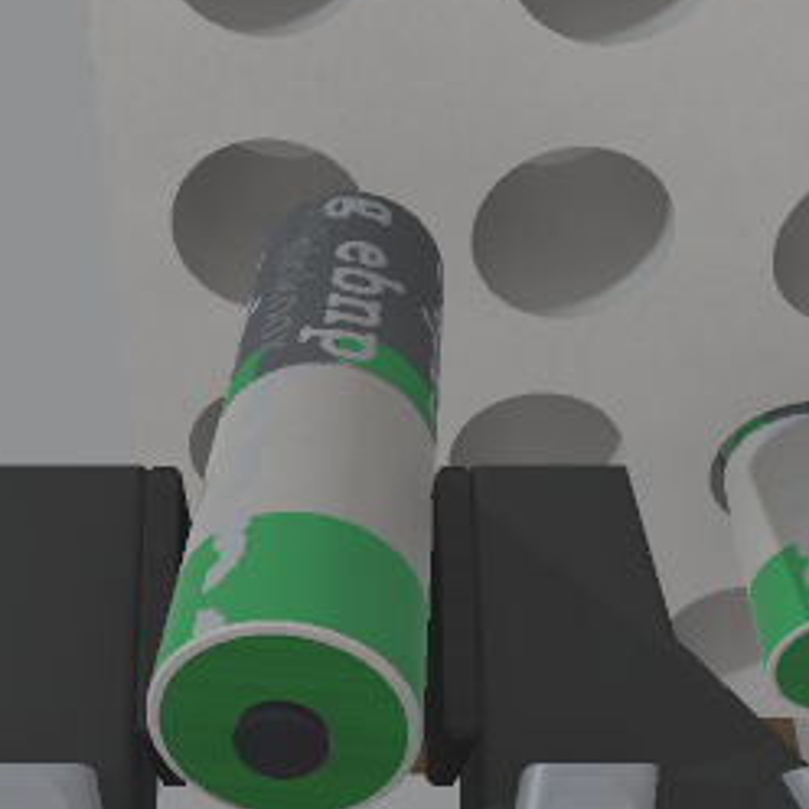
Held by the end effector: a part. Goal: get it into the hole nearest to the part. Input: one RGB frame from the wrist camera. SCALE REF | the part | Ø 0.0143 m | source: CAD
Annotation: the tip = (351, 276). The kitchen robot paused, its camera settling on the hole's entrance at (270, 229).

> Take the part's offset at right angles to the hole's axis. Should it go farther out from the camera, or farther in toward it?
Farther out from the camera, 3.8 mm.

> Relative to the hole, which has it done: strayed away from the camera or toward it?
toward

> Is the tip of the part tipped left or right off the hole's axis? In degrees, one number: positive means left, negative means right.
-3.5

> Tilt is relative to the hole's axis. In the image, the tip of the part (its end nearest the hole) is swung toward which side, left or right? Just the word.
right

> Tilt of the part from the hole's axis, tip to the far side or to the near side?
far side
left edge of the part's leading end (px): (260, 266)
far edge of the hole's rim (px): (267, 310)
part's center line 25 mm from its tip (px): (324, 457)
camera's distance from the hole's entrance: 12.6 cm
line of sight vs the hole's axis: 33.9°
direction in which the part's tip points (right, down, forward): [0.09, -0.64, 0.76]
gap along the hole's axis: 1.12 cm
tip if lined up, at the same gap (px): (262, 309)
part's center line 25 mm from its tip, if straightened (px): (343, 500)
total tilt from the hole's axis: 8.8°
